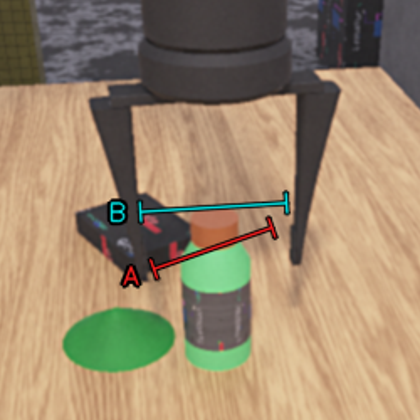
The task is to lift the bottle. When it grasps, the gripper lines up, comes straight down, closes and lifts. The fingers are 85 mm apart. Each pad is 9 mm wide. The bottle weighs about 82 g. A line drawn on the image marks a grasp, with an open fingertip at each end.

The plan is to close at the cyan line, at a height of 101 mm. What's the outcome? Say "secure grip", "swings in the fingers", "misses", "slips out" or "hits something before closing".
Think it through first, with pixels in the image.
Open fingertips: (140, 211) and (286, 203)
Way in: clear.
Between the pads: nothing. They close 6 mm short of it.
Answer: misses
